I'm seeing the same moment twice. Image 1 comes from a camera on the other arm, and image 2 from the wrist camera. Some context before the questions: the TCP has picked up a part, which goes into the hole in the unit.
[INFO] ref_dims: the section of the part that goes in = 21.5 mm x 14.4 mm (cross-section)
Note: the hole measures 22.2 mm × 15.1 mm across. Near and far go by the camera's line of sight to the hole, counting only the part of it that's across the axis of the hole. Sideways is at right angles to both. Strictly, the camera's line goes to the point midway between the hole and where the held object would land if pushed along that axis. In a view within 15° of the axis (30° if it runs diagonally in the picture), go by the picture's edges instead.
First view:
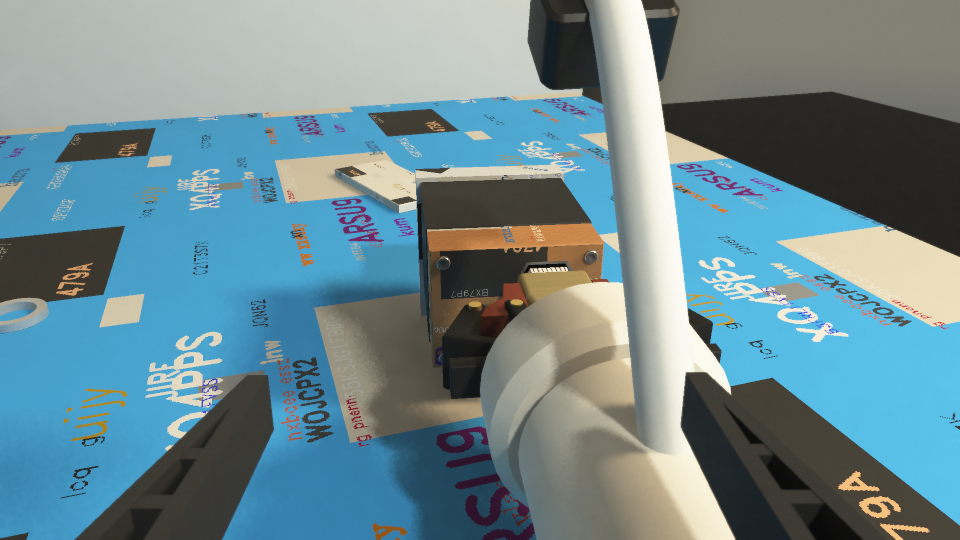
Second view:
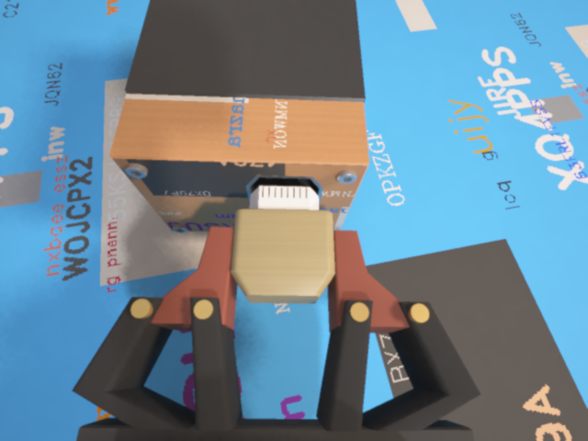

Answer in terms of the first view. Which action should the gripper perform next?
It's lined up and straight, so guide it straight in.
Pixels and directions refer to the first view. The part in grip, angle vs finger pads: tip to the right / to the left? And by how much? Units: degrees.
0.3° left
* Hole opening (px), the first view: (546, 280)
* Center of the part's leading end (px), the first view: (547, 283)
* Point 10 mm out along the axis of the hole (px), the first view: (551, 291)
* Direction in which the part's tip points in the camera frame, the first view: [-0.11, -0.41, 0.90]
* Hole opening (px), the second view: (284, 189)
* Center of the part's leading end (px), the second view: (284, 197)
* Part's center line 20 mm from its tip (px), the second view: (283, 257)
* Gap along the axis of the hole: 0.0026 m
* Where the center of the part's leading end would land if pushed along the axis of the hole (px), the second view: (284, 189)
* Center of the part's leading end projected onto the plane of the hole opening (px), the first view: (546, 280)
